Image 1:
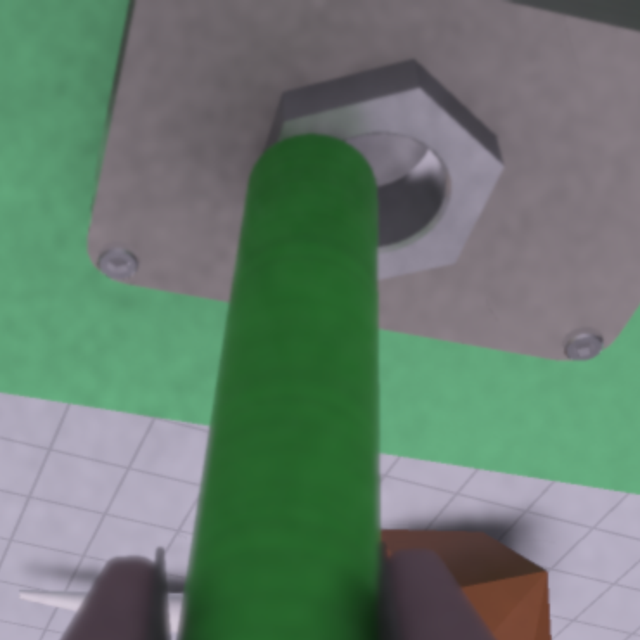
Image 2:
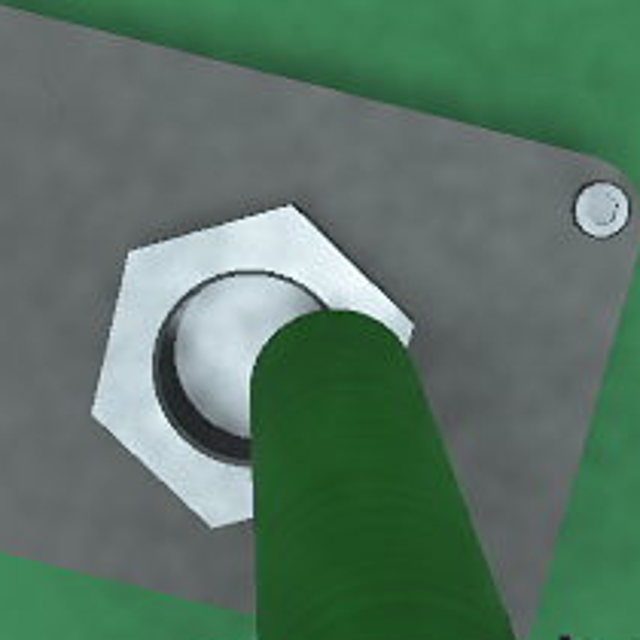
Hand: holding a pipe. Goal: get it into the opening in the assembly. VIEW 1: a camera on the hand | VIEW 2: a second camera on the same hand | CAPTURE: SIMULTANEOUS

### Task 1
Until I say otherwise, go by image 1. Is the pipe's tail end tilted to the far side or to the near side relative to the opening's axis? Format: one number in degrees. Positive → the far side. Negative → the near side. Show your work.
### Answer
If it were straight, the pipe would be seen about 38° from end-on
It's seen about 29° from end-on
Its tail end leans 38 - 29 = 9° to the near side, so its tip points to the far side
Final answer: -9
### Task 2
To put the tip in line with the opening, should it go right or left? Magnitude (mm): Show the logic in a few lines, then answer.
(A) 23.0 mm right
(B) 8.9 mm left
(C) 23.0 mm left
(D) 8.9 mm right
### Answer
Tip at [311, 192], opening at [374, 196]
Gap along the axis ≈ 1.8 mm
Pushed straight in, it lands at [311, 185]
Its miss has a component of 61.6 px left
Scale that way ≈ 6.93 px/mm
Offset = 61.6 / 6.93 = 8.9 mm
Final answer: D
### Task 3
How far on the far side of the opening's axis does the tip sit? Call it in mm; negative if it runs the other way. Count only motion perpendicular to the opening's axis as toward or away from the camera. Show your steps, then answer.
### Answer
Tip at [311, 192], opening at [374, 196]
Gap along the axis ≈ 1.8 mm
Pushed straight in, it lands at [311, 185]
Its miss has a component of 18.8 px to the near side
Scale that way ≈ 5.48 px/mm
Offset = 18.8 / 5.48 = 3.4 mm
Final answer: -3.4
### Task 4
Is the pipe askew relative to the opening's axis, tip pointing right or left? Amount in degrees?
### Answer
right, 4°
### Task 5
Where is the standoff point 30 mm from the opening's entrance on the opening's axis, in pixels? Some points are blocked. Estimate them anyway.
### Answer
[393, 341]
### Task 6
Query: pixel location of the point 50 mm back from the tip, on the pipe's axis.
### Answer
[295, 413]
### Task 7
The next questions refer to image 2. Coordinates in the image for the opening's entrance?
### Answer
[251, 369]
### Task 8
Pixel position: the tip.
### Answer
[333, 390]
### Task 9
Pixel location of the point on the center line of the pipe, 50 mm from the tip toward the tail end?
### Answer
[366, 561]
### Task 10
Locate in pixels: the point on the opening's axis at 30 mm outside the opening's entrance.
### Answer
[225, 408]
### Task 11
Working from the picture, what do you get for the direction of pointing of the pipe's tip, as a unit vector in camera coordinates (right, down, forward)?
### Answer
[-0.05, -0.32, 0.95]
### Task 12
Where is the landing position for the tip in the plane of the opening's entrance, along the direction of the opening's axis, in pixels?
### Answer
[334, 388]
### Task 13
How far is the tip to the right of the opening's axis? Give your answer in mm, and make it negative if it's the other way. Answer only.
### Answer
+9.3
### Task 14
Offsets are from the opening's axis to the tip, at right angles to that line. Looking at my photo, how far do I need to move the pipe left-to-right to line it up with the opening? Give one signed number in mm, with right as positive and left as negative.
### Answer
-9.3 mm
